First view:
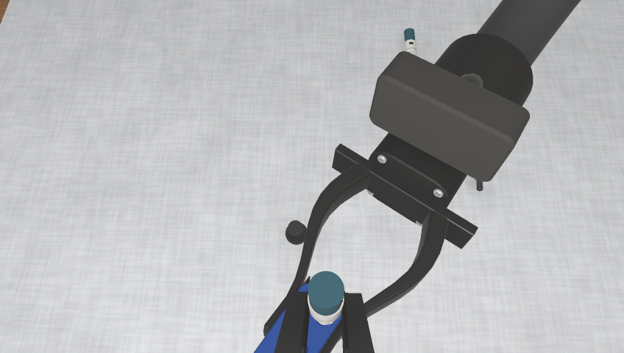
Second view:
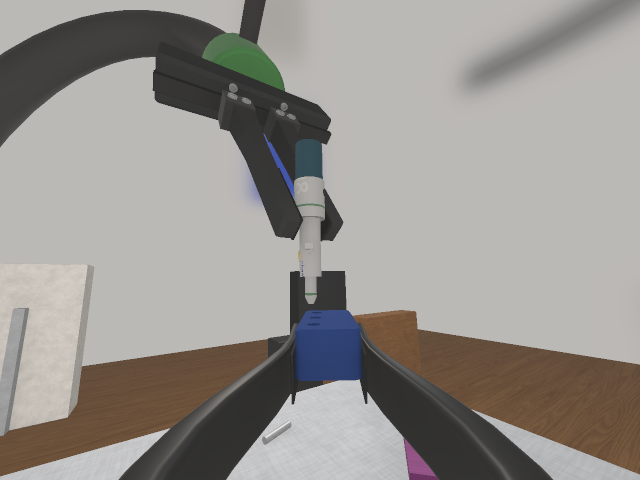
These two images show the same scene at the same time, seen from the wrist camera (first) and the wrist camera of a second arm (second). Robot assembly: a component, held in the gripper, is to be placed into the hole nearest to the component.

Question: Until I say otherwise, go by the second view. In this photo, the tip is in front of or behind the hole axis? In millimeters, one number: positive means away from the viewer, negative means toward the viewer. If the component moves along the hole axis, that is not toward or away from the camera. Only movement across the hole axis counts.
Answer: -0.5
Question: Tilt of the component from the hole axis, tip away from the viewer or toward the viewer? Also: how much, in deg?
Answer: 0°
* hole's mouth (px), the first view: x=322, y=320
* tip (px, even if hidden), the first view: x=325, y=317
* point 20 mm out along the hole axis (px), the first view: x=322, y=313
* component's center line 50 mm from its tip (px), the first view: x=325, y=297
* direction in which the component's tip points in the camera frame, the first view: [0.01, 0.44, 0.90]
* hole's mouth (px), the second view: x=313, y=324
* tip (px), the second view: x=310, y=303
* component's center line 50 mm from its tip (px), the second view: x=309, y=176
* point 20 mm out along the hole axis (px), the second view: x=312, y=270
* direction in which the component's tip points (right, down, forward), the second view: [0.02, 0.99, -0.14]
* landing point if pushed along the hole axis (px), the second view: x=311, y=324
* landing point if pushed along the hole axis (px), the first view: x=325, y=320
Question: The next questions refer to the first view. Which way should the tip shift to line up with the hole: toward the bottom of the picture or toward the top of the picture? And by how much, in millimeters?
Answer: up, 0.1 mm
